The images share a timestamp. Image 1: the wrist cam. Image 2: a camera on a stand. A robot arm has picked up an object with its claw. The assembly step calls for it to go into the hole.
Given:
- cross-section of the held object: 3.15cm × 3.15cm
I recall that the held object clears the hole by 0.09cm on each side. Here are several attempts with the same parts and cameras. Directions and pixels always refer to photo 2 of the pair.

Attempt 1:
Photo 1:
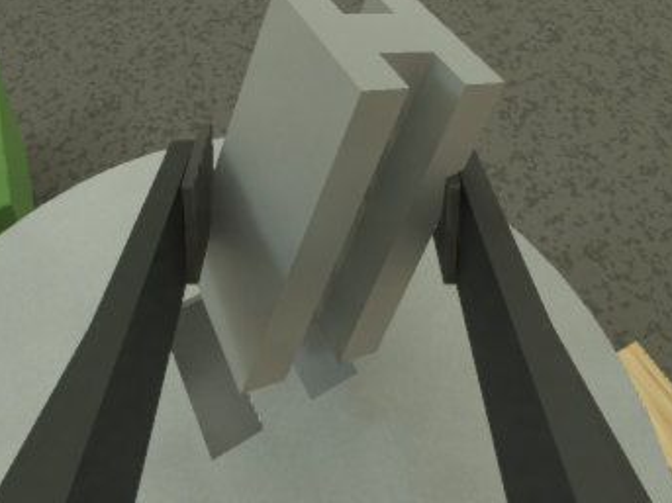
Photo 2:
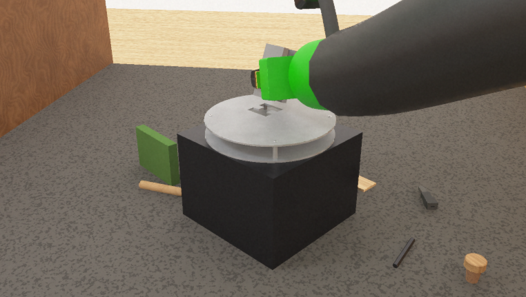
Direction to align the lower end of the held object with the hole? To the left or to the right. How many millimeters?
5.5 mm left

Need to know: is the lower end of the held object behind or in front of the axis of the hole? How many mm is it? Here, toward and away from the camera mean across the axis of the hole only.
2.5 mm behind

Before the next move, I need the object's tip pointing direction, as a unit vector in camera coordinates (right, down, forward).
[-0.25, 0.96, 0.15]

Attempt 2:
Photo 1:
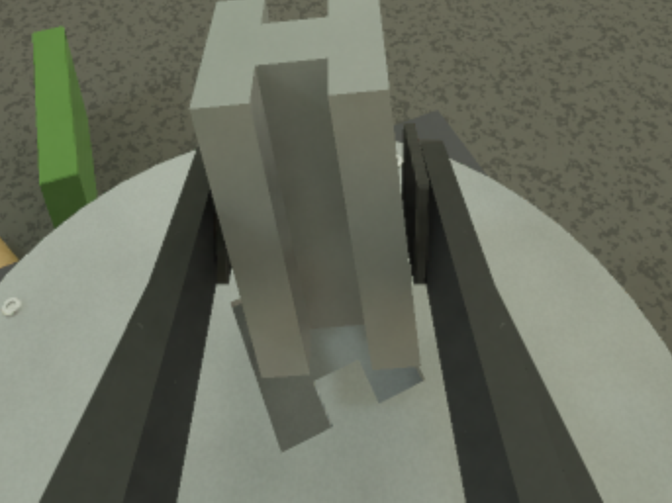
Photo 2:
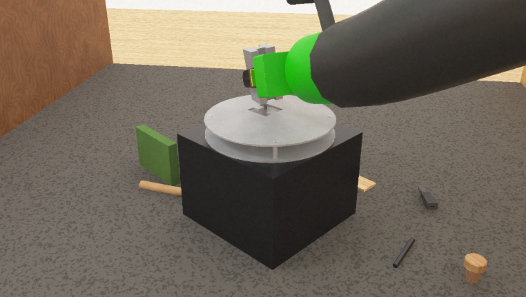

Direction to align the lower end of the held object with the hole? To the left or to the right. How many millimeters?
2.6 mm left

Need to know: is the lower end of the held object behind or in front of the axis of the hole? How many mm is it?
2.7 mm behind

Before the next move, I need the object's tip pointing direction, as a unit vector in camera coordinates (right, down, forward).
[0.18, 0.92, 0.35]

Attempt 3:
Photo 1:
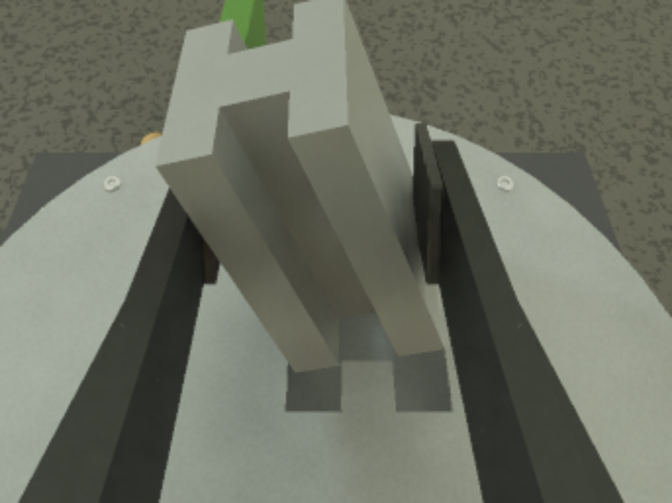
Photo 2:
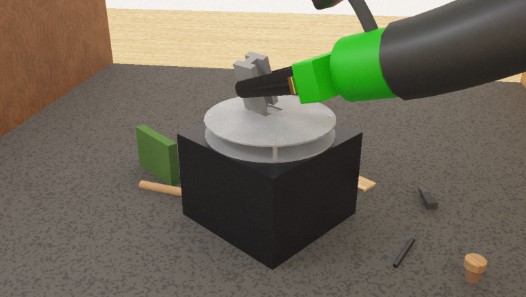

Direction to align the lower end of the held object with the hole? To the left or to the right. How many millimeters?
4.5 mm right

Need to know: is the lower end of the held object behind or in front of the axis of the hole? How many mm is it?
4.4 mm behind

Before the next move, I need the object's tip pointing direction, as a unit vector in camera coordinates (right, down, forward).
[0.23, 0.78, 0.59]

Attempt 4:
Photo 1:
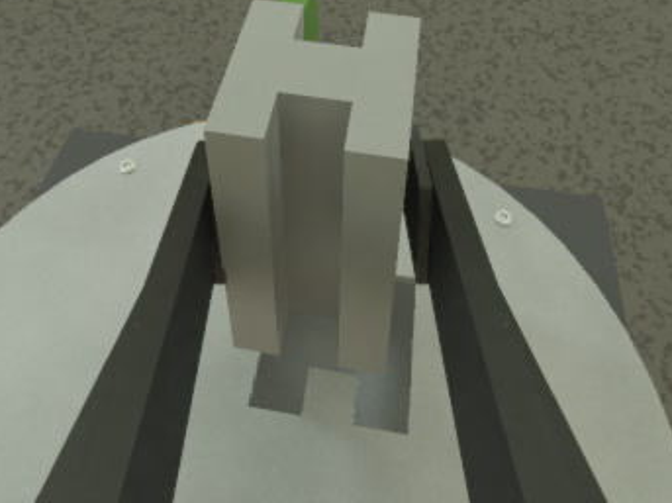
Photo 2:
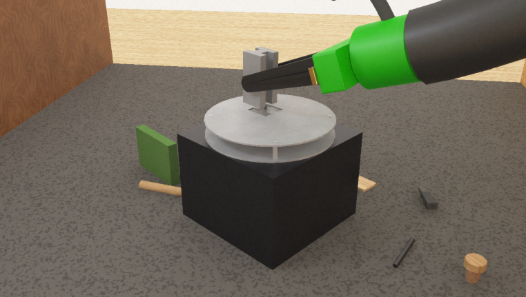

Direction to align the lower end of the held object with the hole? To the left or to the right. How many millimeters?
7.0 mm right

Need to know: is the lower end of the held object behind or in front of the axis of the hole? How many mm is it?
0.3 mm behind

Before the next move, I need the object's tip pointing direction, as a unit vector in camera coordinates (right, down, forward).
[-0.01, 0.90, 0.43]
